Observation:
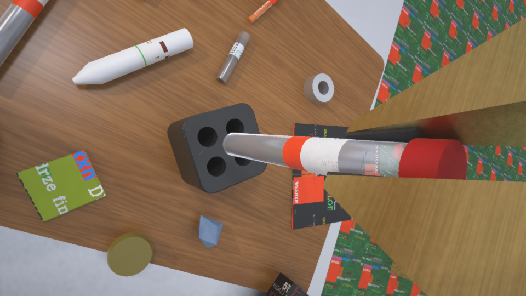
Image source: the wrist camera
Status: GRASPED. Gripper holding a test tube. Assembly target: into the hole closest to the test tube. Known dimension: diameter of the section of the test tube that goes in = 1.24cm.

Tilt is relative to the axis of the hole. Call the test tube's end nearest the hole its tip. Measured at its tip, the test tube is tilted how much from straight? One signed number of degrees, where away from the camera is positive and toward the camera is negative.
-4.0°
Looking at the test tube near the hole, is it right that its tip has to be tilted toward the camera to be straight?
No
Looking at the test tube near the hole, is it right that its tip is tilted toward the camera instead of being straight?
Yes
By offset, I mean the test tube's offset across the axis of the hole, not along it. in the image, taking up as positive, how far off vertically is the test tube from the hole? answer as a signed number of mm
-5.0 mm
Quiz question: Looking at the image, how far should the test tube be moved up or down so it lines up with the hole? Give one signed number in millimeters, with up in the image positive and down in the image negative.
+5.0 mm
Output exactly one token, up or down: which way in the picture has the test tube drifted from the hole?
down
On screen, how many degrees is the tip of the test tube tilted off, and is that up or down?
3.9°, up
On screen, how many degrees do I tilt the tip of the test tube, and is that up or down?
3.9°, down
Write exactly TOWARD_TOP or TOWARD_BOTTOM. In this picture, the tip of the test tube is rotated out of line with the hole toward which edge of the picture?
TOWARD_TOP
